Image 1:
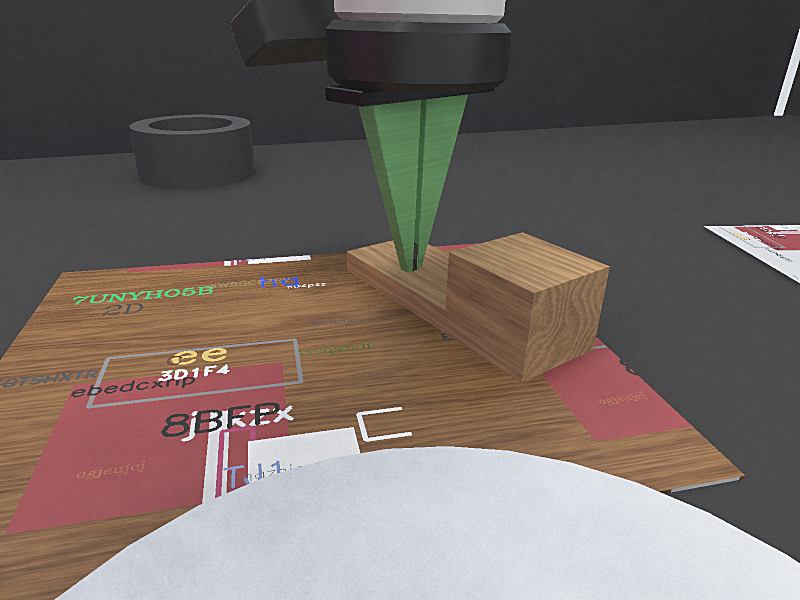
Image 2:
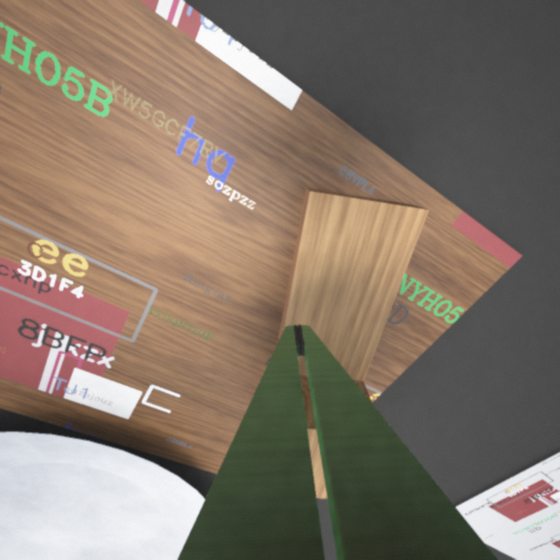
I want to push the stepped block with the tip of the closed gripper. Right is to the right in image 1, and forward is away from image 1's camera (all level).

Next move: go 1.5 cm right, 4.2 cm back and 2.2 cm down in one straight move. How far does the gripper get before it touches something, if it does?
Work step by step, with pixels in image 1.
Path of the gripper's tip: (411, 269) to (442, 345)
Height above the table: 2.1 cm to -0.1 cm
After 1.9 cm, a finger hits the stepped block at (419, 294).
Answer: About 1.9 cm
